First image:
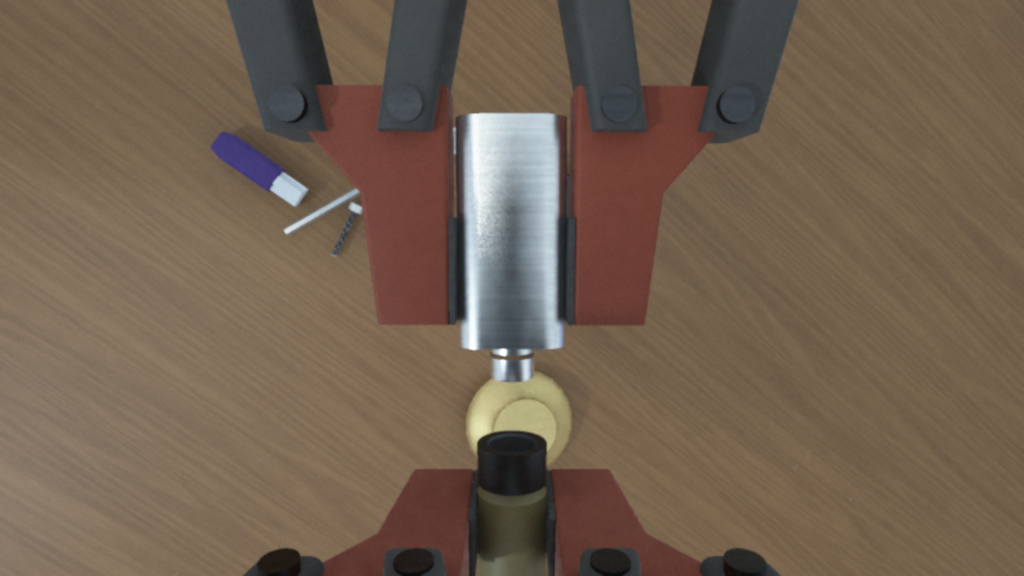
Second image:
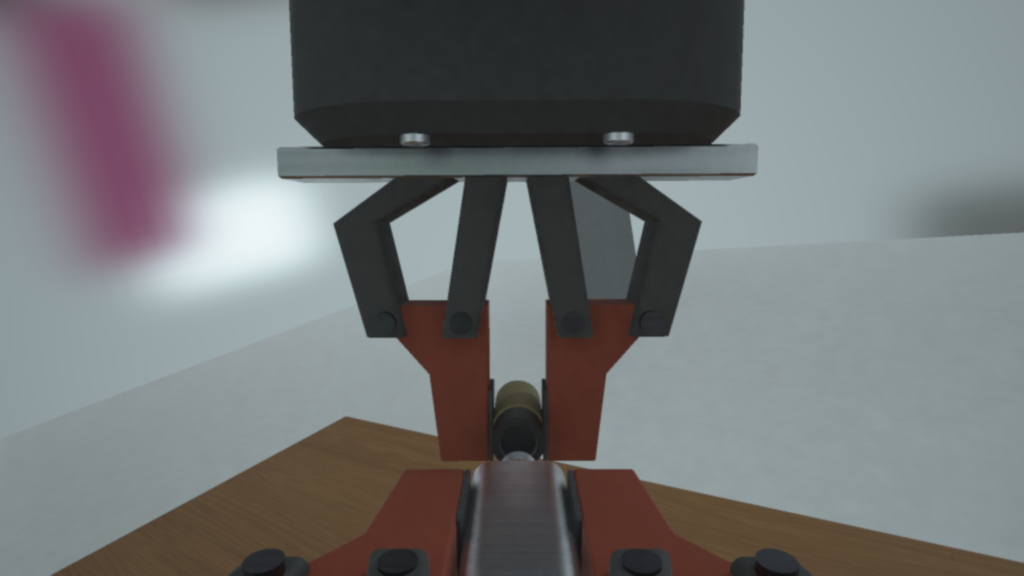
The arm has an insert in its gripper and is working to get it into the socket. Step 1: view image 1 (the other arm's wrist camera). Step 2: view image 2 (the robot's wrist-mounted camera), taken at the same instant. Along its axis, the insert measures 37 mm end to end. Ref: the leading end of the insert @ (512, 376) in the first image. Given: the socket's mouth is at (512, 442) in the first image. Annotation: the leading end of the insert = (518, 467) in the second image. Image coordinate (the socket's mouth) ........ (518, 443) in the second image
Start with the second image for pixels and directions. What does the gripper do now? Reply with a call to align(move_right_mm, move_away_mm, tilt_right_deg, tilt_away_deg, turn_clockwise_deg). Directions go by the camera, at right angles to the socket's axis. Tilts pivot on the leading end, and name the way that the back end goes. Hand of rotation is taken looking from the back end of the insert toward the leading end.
align(0.0, -0.1, 0, 0, 0)
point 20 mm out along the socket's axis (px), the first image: (512, 307)
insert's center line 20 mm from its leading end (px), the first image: (511, 238)
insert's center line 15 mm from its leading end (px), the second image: (519, 513)
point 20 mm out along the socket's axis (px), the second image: (518, 496)
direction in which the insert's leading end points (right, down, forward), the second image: [0.00, -0.17, 0.99]
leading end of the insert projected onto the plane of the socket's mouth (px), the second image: (518, 443)
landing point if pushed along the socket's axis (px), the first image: (512, 442)
